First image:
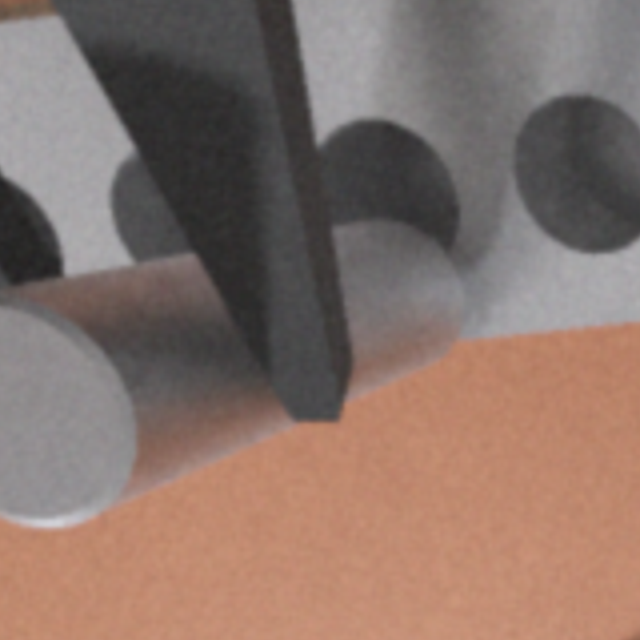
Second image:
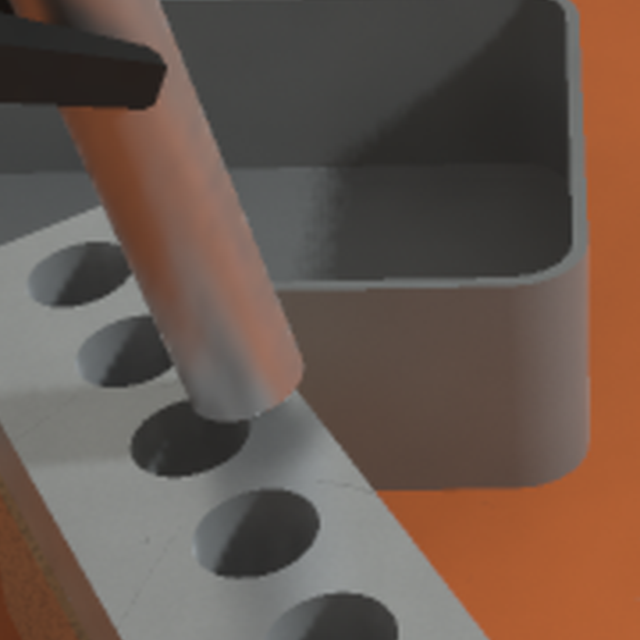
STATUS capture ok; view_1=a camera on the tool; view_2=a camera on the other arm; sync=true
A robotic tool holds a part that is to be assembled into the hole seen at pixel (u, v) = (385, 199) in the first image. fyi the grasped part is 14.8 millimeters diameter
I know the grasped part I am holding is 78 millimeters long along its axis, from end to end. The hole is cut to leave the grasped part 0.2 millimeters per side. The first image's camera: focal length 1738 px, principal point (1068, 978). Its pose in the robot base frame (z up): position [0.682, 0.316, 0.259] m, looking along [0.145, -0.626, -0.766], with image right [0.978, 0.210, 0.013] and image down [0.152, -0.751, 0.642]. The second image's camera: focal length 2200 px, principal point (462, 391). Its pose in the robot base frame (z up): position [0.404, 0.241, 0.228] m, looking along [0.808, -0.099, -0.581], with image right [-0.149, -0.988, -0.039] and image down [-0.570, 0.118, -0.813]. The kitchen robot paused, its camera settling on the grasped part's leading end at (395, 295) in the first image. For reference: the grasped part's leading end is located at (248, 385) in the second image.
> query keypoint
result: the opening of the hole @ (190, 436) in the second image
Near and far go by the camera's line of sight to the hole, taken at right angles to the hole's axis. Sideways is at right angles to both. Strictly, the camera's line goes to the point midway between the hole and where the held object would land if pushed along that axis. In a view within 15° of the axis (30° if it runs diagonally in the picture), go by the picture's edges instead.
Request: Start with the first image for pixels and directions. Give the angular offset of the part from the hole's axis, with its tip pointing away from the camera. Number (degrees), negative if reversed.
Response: 4
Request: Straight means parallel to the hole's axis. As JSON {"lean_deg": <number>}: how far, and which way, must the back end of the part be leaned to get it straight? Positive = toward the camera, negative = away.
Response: {"lean_deg": -4}
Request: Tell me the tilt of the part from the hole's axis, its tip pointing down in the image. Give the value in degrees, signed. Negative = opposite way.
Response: 5
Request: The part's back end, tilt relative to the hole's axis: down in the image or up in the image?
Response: Up
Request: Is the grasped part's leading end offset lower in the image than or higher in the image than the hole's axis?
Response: Lower
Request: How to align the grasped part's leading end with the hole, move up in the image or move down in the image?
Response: Up
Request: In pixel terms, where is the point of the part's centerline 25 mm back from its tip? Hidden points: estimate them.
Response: (308, 322)
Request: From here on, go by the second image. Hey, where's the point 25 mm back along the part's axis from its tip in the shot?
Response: (180, 225)
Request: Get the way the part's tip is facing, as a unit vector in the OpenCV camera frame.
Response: [0.26, 0.74, 0.62]
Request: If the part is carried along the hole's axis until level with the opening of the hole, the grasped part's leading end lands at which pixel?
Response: (255, 410)
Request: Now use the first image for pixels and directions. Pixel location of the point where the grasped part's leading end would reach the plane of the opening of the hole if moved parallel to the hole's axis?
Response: (407, 287)
